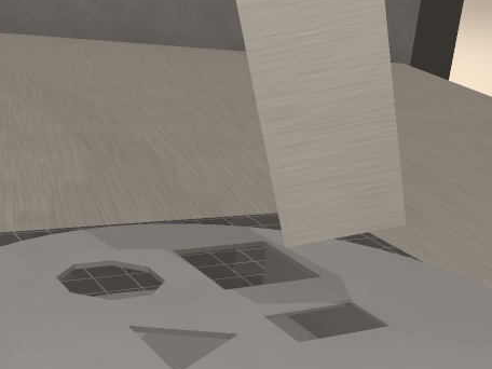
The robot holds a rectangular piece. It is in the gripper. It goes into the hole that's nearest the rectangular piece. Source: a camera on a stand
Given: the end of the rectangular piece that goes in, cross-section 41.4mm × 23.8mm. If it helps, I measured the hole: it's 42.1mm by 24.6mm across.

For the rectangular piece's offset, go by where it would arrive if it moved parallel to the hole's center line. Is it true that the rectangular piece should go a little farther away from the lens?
Yes
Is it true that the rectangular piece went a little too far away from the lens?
No
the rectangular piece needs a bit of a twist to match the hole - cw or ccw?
ccw
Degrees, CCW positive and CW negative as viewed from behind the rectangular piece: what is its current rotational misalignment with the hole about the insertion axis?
-29.0°
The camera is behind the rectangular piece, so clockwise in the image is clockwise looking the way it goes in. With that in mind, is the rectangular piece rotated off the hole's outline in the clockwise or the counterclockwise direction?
It's rotated off in the clockwise direction.
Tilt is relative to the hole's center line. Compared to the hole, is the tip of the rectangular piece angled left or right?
Right.
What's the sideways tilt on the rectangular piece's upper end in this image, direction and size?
Left, 14.9°
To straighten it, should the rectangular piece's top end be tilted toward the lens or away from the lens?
Away from the lens, 11.7 degrees.
